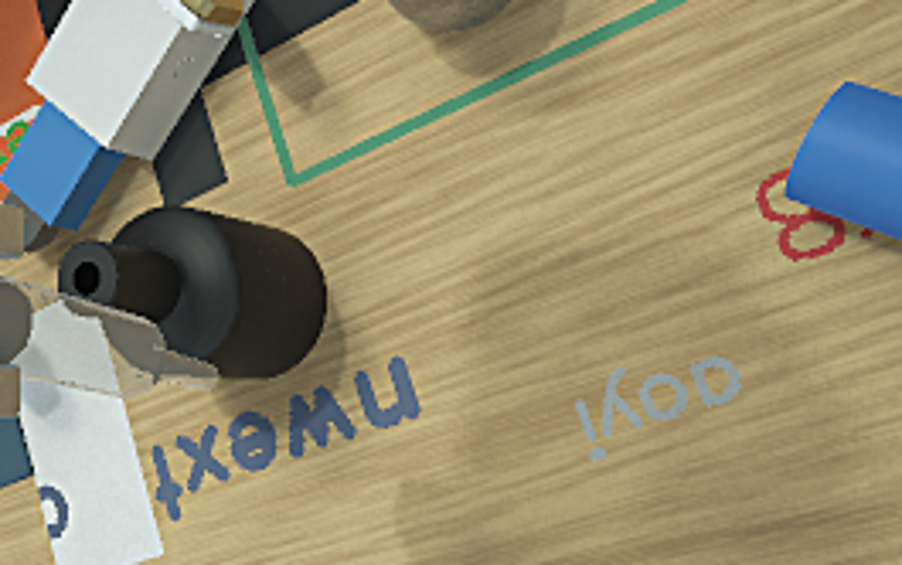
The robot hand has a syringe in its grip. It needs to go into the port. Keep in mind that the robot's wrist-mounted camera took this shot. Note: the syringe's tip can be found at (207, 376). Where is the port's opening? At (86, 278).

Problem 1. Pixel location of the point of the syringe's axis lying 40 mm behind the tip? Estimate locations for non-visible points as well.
(27, 331)
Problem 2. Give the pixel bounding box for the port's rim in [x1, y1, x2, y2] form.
[72, 261, 100, 295]
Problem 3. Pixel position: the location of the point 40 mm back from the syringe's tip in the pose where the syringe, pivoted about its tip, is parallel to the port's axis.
(24, 366)
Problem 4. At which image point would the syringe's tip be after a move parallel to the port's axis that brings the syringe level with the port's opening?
(212, 377)
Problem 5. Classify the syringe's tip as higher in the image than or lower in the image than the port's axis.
Lower
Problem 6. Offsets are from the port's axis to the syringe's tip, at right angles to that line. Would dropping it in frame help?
No
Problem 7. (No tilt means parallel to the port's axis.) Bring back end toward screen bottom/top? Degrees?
Toward screen bottom, 6°
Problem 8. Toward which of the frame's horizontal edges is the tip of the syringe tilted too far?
Toward the bottom edge
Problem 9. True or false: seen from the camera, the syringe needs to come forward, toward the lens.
False
